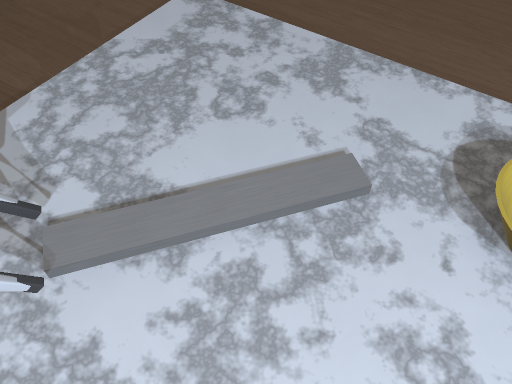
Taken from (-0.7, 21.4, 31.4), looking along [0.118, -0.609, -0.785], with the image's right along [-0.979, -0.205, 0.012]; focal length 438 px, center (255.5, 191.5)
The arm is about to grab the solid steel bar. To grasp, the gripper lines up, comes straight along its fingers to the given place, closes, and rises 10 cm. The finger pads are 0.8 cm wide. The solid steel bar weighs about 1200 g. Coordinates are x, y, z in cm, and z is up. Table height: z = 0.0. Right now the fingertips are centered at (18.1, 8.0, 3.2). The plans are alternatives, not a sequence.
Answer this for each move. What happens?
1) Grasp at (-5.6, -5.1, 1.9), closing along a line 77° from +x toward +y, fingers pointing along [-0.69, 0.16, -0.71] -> The fingers miss it, and close on air.
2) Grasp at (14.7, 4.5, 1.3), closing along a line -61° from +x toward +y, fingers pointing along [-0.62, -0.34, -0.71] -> It swings in the fingers, since they grip too far from its center of mass.
